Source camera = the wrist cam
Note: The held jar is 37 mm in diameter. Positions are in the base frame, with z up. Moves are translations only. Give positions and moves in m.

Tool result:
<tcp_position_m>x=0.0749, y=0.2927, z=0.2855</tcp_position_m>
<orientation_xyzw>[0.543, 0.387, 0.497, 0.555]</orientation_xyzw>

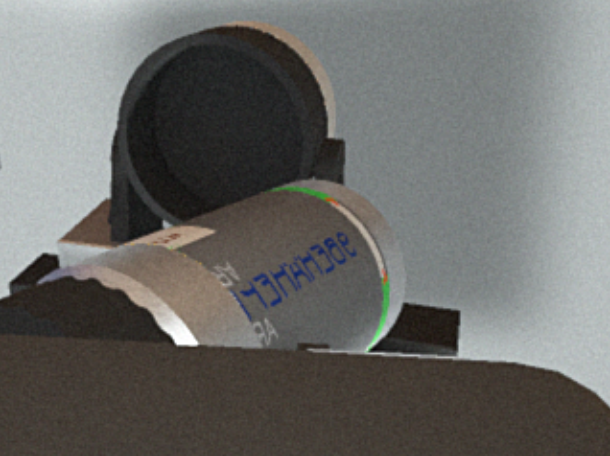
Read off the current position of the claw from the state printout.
x=0.0749, y=0.2927, z=0.2855

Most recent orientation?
[0.543, 0.387, 0.497, 0.555]
